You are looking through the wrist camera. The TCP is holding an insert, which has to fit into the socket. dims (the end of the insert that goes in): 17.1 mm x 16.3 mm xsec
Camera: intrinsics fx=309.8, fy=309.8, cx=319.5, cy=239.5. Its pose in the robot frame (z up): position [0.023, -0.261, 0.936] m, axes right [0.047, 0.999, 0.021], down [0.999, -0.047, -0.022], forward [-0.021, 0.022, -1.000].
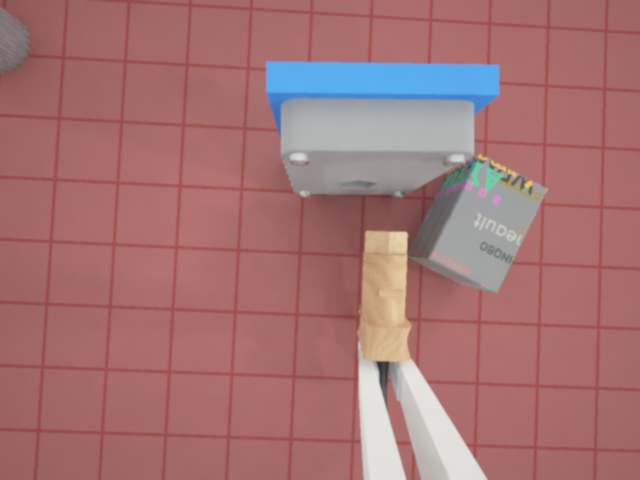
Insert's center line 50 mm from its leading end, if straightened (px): (385, 351)

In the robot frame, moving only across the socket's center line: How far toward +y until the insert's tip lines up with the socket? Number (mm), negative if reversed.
-12.1
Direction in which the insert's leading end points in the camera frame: [0.03, -1.00, -0.04]

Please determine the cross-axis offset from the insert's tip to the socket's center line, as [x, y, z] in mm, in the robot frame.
[-0.6, -12.1, -0.5]
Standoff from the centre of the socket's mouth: 19.6 mm
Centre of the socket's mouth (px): (356, 185)

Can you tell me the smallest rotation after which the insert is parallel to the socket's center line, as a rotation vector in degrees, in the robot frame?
[0, -4, 2]

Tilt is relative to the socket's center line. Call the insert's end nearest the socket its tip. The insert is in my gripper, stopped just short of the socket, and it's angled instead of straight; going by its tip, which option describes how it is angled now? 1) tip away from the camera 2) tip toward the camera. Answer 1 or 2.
2

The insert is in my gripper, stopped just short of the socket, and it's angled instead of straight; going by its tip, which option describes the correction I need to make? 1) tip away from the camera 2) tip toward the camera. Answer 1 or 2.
1
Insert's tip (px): (385, 231)

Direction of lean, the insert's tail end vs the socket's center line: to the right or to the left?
Left

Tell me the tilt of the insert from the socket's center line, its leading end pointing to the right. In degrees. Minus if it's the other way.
2
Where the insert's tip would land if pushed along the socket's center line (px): (385, 185)
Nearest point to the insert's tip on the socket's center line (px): (356, 231)
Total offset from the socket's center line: 12.1 mm
